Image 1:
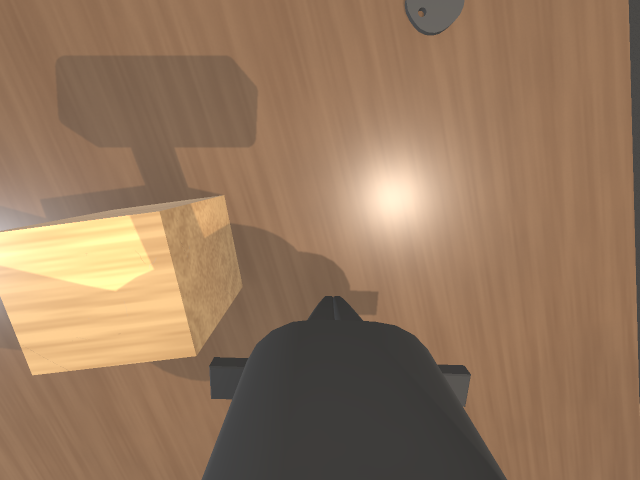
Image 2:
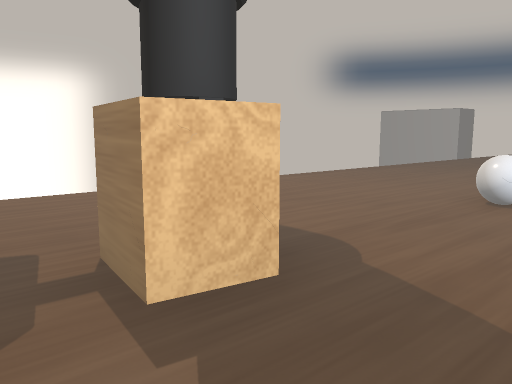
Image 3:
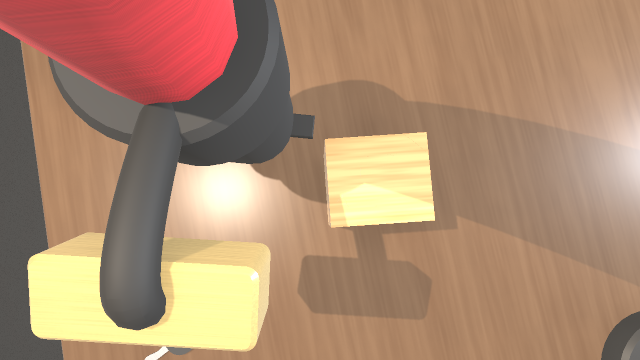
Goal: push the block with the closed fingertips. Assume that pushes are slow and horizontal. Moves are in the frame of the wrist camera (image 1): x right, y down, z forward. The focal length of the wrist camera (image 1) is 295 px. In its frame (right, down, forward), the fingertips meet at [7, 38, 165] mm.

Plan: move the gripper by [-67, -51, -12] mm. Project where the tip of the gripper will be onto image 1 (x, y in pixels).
[204, 214]

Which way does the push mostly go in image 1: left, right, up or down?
left

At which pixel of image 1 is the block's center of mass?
[146, 268]

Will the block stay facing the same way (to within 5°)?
No.

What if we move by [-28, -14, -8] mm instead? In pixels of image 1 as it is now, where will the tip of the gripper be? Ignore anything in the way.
[280, 284]

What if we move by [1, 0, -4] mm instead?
[334, 310]
